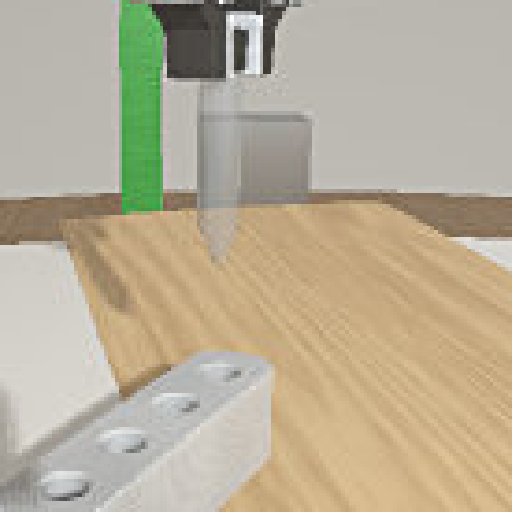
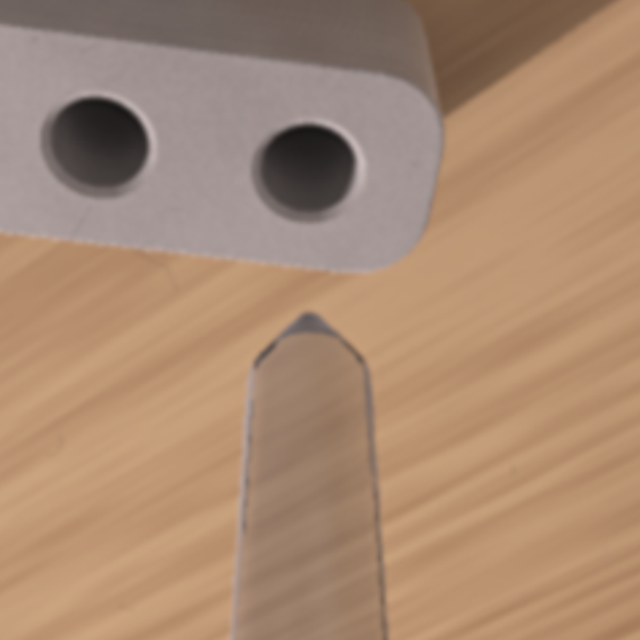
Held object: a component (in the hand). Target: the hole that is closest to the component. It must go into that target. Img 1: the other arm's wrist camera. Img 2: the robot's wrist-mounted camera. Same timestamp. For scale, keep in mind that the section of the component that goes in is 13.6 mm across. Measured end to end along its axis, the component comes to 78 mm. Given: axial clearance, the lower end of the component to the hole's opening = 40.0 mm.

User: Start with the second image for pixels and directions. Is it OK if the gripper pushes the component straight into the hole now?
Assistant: Yes. It's lined up and straight, so slide it straight in.
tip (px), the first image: (218, 262)
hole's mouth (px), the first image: (219, 371)
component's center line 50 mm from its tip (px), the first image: (220, 114)
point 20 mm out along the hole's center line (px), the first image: (219, 317)
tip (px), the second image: (309, 323)
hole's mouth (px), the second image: (308, 172)
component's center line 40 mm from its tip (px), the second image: (309, 560)
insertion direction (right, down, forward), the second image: [-0.01, -0.58, 0.81]
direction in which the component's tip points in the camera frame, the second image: [-0.01, -0.58, 0.81]
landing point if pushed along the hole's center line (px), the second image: (309, 171)
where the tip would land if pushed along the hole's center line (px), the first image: (219, 370)
